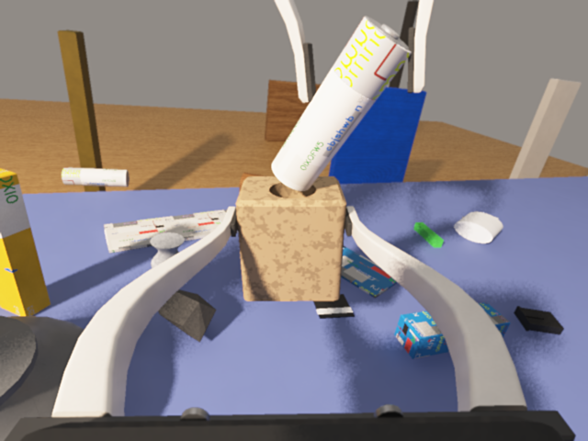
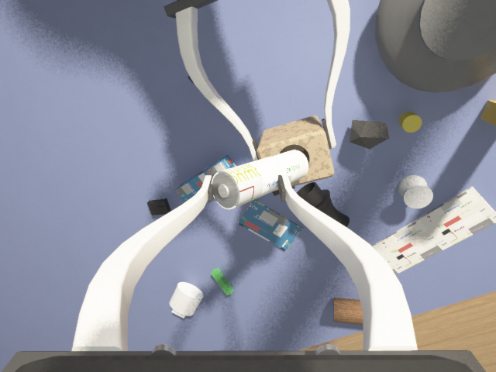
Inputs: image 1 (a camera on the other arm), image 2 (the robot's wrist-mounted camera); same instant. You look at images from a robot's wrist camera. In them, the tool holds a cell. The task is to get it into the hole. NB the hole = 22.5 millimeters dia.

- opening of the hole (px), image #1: [292, 189]
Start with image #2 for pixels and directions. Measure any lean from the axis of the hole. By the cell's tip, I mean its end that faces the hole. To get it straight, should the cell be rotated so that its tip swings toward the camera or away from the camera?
Toward the camera
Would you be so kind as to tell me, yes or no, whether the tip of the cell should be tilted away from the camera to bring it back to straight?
No
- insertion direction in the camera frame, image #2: [0.11, -0.42, 0.90]
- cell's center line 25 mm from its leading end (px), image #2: [274, 172]
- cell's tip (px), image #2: [295, 164]
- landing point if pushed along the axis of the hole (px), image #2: [295, 161]
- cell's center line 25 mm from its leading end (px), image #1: [320, 133]
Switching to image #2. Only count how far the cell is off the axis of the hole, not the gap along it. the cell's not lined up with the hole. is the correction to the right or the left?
to the left
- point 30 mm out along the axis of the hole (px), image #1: [292, 124]
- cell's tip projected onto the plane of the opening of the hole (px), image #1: [291, 188]
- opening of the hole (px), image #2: [293, 159]
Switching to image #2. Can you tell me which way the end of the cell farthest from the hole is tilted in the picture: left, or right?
Left
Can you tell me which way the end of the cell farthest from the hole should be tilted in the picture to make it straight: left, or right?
Right
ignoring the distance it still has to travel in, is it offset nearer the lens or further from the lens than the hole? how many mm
further from the lens, 1.6 mm
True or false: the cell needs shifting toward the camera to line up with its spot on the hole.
True
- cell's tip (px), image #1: [291, 175]
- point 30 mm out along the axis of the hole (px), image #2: [294, 175]
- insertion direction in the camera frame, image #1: [0.00, 0.89, 0.46]
